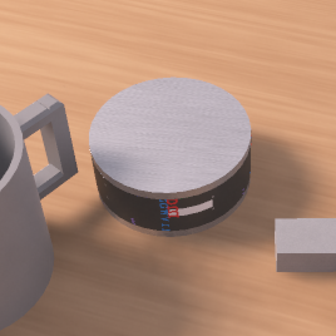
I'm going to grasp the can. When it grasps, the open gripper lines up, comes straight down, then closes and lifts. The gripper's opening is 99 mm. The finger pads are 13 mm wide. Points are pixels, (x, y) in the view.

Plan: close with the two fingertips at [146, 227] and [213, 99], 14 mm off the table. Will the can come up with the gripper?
Yes.
